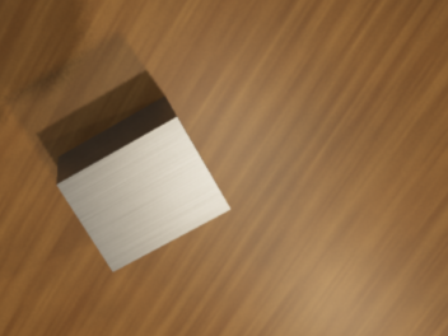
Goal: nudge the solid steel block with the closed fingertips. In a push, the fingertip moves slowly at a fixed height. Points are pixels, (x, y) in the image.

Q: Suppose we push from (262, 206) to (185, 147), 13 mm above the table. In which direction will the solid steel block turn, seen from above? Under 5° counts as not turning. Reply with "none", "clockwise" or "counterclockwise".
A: counterclockwise
